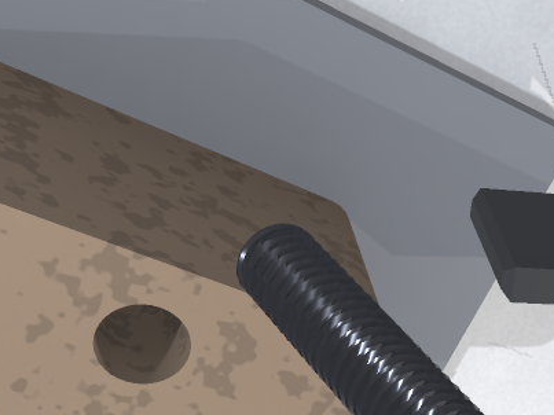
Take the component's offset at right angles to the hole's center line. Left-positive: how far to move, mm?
16.3 mm
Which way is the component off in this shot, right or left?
It's off to the right.
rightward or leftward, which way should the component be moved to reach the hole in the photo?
leftward
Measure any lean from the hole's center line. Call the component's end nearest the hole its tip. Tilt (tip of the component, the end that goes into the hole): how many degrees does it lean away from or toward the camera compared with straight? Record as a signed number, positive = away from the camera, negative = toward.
-5°
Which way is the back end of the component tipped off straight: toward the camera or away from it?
The back end is tipped away from the camera.
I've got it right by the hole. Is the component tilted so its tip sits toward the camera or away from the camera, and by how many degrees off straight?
Tip toward the camera, 5°
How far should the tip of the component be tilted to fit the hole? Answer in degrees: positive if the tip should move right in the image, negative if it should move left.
+18°
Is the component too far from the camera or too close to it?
Too close to the camera, by 16.0 mm.
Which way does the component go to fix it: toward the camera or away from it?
Away from the camera, 16.0 mm.
